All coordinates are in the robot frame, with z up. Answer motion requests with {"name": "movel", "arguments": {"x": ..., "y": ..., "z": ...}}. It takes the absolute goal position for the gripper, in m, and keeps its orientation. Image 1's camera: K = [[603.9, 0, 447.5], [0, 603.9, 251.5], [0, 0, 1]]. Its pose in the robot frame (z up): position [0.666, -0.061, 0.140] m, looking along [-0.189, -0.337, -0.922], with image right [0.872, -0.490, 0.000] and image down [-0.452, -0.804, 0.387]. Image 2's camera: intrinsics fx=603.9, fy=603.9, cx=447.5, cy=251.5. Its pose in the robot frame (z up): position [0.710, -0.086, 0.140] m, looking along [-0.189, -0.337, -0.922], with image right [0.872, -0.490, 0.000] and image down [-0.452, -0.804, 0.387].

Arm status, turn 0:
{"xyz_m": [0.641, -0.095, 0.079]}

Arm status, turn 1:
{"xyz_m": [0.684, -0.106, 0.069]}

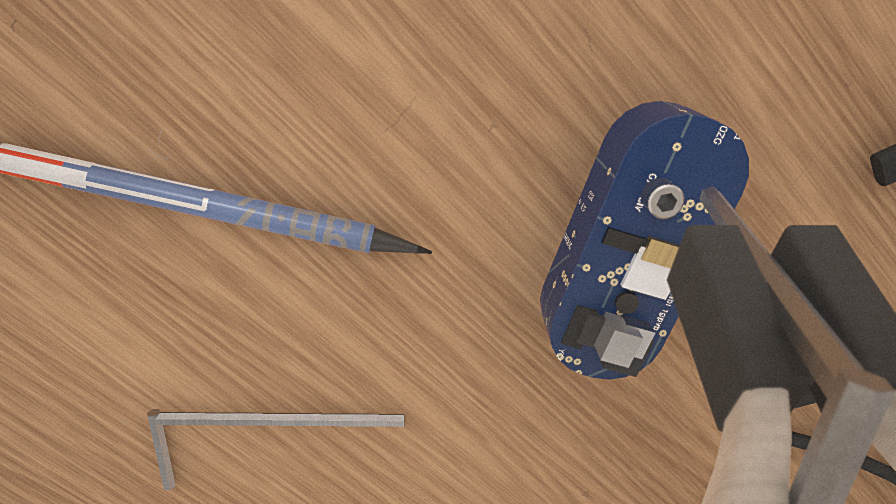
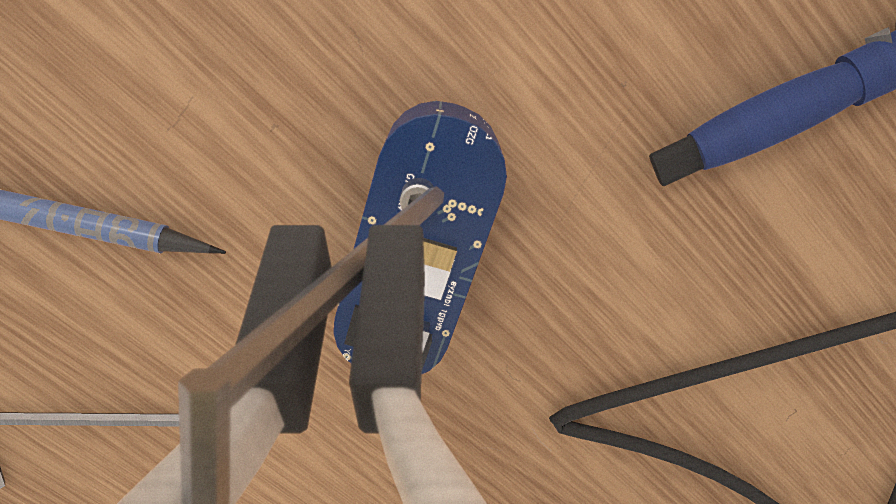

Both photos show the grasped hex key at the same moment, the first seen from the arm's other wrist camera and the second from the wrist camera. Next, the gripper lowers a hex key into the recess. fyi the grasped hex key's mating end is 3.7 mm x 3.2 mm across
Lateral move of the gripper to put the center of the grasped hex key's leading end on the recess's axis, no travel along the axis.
{"name": "movel", "arguments": {"x": 0.678, "y": -0.108, "z": 0.069}}
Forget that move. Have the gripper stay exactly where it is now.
{"name": "movel", "arguments": {"x": 0.684, "y": -0.106, "z": 0.069}}
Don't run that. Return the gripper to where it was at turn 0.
{"name": "movel", "arguments": {"x": 0.641, "y": -0.095, "z": 0.079}}
